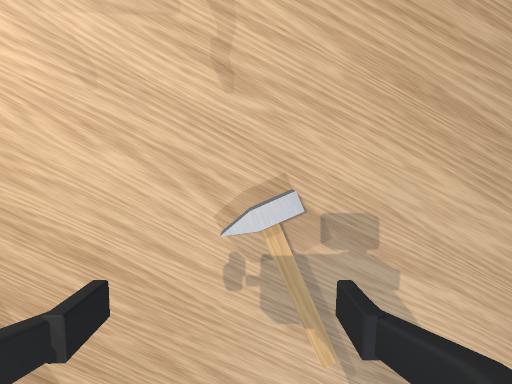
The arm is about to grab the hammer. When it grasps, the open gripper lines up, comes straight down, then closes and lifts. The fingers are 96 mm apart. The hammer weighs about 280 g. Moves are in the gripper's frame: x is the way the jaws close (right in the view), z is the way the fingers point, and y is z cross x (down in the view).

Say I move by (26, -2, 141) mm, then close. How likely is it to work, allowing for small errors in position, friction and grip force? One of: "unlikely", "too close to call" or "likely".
too close to call
